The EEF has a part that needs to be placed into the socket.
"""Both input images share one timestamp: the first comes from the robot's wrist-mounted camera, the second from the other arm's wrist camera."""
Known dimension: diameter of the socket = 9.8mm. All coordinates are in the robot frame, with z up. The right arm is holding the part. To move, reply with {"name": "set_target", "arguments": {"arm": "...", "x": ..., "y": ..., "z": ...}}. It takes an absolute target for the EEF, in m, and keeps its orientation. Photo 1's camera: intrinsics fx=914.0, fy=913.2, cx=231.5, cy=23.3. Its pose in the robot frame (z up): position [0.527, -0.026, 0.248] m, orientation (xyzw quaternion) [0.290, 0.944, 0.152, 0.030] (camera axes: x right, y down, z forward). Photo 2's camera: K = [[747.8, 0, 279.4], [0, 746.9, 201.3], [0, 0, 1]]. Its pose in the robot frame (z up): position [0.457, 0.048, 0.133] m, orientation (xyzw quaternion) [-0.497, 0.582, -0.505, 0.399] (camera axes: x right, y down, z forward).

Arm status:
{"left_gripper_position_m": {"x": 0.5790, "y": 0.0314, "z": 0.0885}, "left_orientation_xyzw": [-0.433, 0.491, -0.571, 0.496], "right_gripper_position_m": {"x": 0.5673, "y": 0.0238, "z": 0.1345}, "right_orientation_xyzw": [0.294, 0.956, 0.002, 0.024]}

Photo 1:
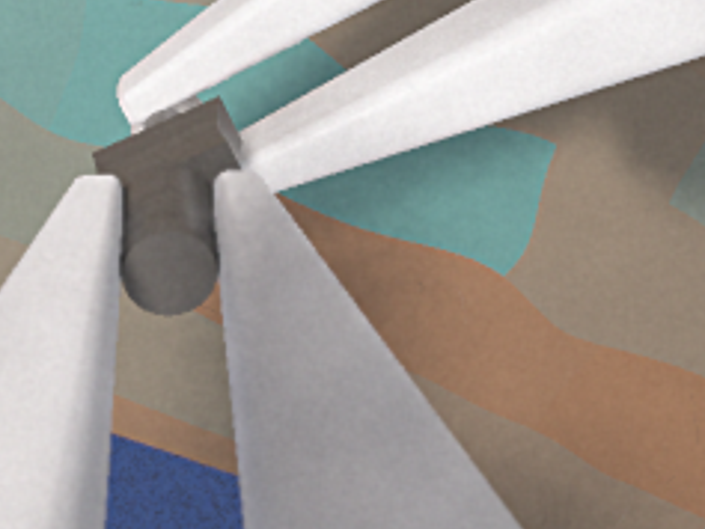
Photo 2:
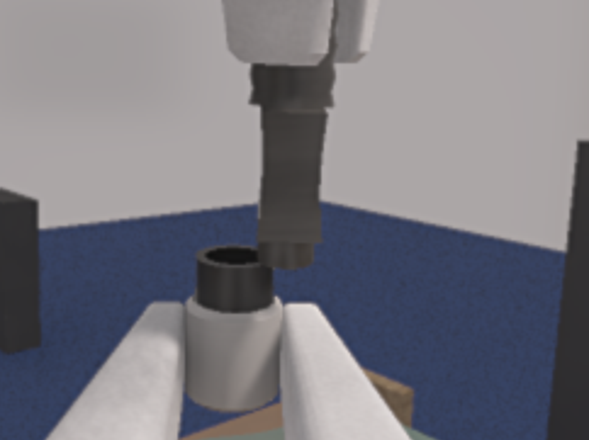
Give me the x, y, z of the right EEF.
{"x": 0.5673, "y": 0.0238, "z": 0.1345}
